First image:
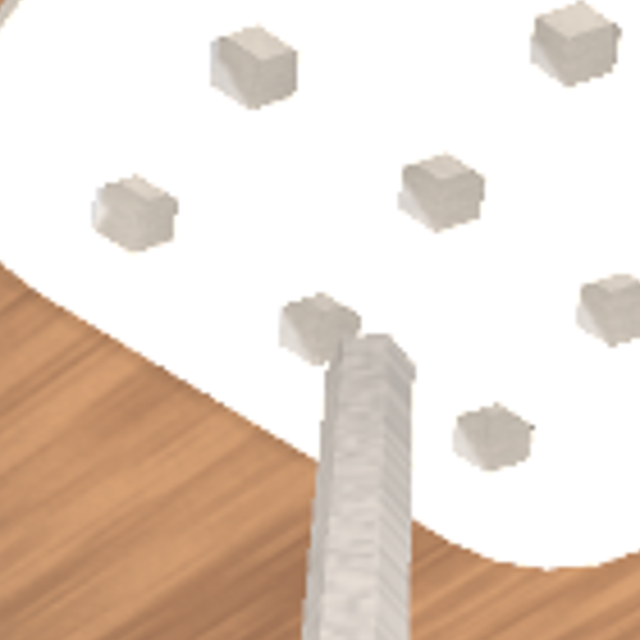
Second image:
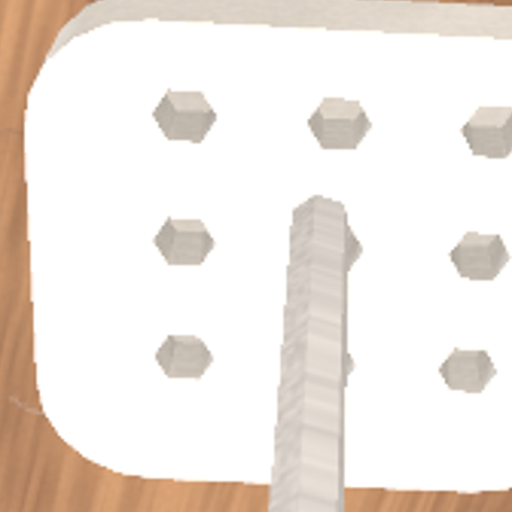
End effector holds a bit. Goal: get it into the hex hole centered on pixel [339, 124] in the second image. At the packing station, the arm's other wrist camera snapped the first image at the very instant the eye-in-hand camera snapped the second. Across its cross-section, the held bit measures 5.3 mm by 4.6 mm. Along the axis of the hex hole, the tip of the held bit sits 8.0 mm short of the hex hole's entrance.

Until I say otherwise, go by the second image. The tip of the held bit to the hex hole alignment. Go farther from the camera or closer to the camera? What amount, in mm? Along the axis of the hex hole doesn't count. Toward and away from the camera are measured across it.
Closer, 5 mm

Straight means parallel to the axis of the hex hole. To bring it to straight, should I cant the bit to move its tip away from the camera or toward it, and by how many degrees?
Tip away from the camera, 5.1°

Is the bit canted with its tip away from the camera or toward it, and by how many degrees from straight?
Tip toward the camera, 5.1°

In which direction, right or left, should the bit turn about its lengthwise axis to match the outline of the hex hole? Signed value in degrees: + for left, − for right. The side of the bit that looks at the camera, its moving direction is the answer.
18.0

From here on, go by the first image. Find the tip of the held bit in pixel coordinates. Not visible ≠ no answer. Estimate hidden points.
[370, 365]

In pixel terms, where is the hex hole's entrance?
[318, 329]

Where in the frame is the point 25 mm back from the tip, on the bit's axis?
[355, 632]

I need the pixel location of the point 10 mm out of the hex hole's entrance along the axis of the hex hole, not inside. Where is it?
[301, 427]

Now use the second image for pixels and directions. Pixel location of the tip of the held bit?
[320, 216]

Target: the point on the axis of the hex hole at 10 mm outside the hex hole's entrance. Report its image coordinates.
[337, 177]

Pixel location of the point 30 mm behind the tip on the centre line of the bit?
[308, 466]

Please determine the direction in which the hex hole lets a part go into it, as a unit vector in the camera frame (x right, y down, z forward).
[-0.01, -0.46, 0.89]

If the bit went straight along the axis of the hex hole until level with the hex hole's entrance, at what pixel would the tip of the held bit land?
[323, 172]

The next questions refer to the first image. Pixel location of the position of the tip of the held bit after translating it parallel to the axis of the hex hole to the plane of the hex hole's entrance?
[381, 289]

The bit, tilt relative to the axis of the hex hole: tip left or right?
Left

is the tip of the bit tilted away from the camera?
yes

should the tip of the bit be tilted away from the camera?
no
